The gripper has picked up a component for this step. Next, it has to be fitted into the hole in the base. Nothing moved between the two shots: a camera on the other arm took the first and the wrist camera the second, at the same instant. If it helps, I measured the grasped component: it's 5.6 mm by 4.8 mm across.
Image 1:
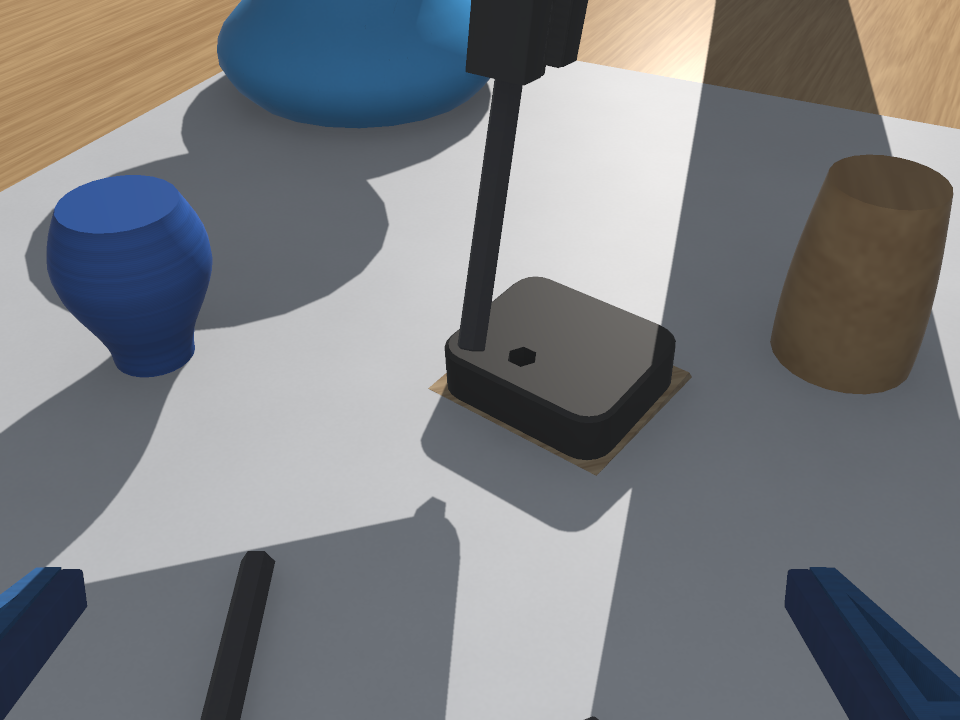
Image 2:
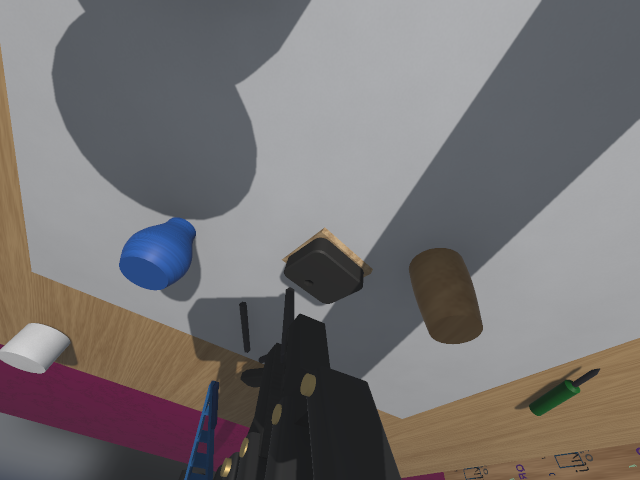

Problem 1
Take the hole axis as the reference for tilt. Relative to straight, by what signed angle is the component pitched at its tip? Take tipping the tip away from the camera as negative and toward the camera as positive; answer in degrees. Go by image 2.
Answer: -34°
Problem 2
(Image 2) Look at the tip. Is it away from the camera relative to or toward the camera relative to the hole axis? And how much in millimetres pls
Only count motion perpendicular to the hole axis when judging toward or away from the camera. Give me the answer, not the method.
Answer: away, 4.9 mm
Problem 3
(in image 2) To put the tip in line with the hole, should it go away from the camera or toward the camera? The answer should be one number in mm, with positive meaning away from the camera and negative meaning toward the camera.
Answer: -4.9
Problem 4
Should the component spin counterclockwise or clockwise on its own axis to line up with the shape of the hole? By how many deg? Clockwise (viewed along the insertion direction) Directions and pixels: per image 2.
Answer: clockwise, 13°
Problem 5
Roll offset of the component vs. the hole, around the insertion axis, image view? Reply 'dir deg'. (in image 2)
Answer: ccw 13
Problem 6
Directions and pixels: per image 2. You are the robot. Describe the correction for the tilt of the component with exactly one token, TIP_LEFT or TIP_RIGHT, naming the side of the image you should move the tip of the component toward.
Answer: TIP_RIGHT
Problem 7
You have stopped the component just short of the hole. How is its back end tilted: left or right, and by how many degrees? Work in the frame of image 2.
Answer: Right, 6°
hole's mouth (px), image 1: (522, 356)
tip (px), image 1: (470, 349)
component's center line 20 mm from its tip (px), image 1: (485, 242)
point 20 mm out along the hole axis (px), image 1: (521, 272)
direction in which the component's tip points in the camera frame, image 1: [-0.14, 0.98, 0.14]
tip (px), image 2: (289, 291)
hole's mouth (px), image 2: (308, 283)
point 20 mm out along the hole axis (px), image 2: (301, 312)
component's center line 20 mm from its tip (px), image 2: (289, 306)
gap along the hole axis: 5.5 mm
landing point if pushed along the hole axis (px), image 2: (292, 283)
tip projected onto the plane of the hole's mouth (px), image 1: (472, 371)
